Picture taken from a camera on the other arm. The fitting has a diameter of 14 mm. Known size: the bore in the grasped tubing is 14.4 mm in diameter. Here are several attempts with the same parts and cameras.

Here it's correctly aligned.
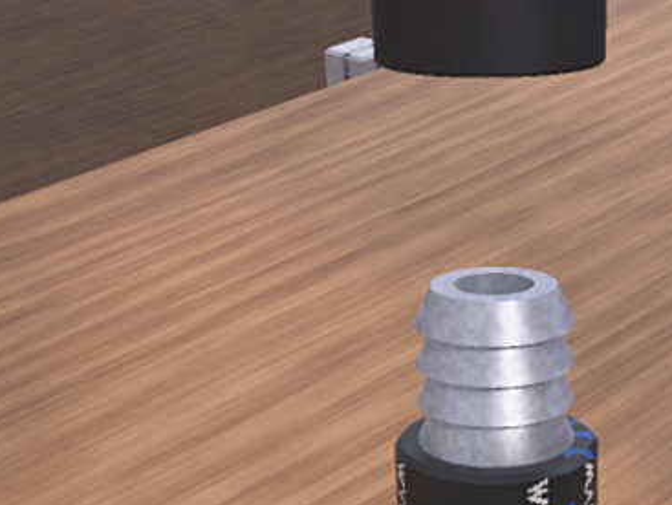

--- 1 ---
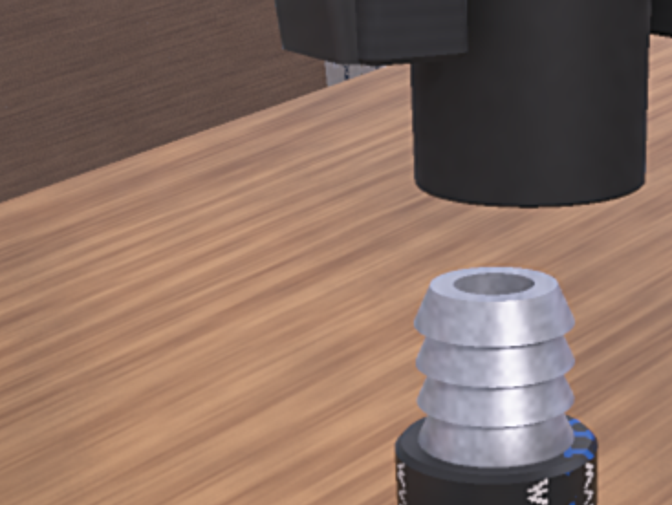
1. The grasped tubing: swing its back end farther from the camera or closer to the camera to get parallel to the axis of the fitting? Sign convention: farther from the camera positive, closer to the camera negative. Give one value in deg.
0

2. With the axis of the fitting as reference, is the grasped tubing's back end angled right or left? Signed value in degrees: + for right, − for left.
0

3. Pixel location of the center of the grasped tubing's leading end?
x=530, y=182

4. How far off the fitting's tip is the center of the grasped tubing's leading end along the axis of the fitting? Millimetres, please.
9.4 mm

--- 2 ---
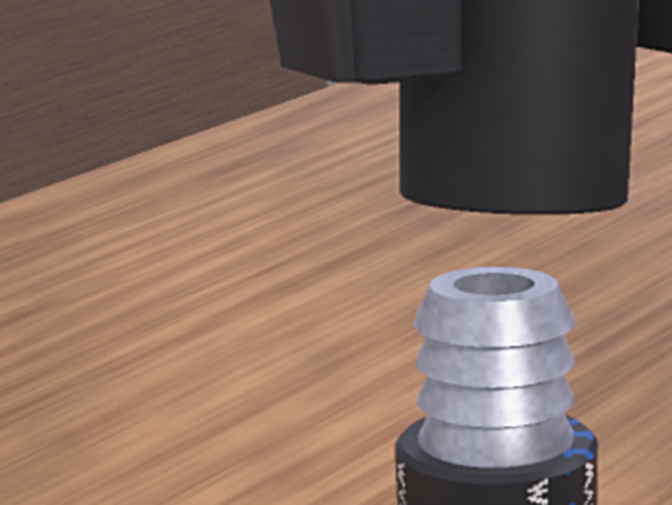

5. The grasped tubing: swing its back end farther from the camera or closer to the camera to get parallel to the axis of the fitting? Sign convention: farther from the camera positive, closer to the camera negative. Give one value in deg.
-5

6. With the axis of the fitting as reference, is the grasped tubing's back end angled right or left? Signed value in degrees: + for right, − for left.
2

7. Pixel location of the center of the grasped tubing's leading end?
x=514, y=198

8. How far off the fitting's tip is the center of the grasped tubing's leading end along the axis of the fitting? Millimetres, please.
8.0 mm

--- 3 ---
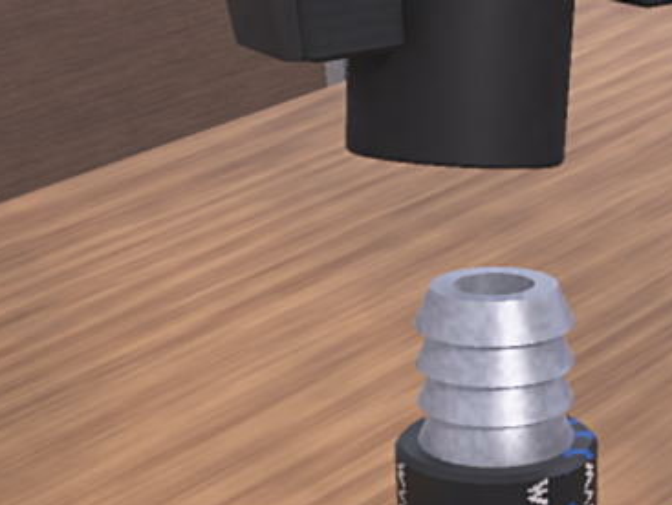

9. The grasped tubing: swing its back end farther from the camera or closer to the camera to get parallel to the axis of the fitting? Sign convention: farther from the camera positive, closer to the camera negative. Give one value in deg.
-6

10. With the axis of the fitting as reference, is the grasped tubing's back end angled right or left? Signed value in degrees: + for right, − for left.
4

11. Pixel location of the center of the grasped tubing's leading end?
x=455, y=157

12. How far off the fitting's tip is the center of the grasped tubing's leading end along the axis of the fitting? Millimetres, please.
9.9 mm

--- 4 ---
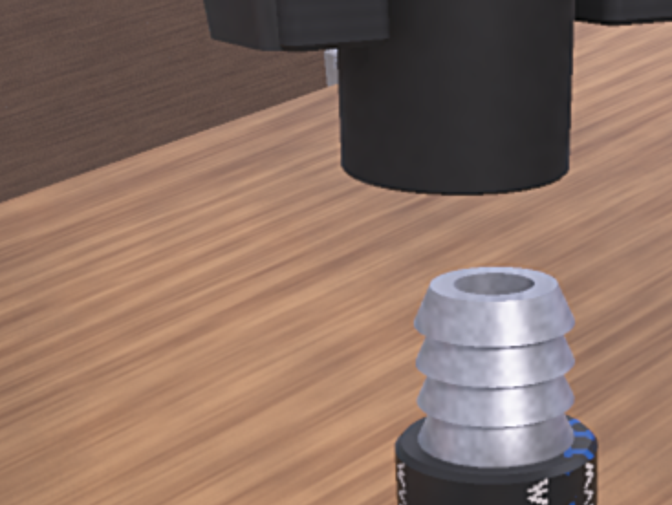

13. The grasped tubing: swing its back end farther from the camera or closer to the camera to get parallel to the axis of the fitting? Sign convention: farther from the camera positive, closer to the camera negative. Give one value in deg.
1

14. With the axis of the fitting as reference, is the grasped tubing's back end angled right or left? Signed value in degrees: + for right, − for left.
1

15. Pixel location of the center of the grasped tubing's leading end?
x=455, y=168

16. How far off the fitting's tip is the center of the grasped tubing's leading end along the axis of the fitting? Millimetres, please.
10.0 mm

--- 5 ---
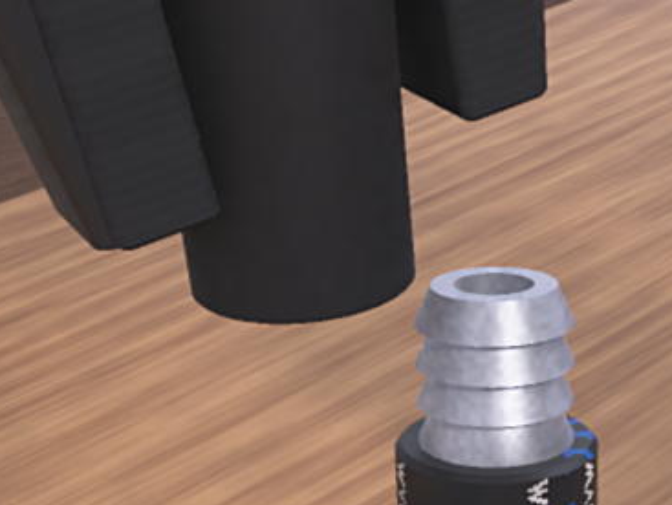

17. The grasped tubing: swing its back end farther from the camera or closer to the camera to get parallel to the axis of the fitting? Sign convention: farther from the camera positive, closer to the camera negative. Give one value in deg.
5

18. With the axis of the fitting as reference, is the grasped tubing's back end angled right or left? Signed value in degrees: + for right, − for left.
-2

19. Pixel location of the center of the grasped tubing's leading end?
x=304, y=282

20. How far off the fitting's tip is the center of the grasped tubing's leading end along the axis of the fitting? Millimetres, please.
1.1 mm

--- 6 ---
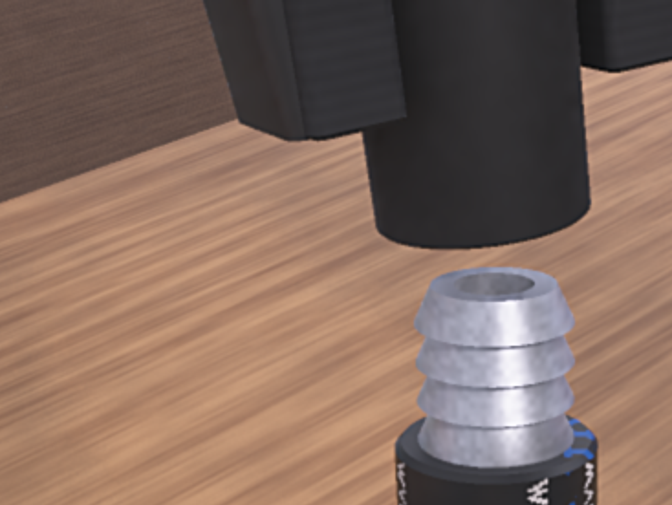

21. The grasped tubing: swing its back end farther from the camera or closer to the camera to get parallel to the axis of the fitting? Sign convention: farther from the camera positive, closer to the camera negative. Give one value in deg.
3

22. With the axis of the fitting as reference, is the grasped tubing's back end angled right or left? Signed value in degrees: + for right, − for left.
-5

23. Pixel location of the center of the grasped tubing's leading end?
x=483, y=216

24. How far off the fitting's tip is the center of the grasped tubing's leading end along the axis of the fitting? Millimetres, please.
5.1 mm
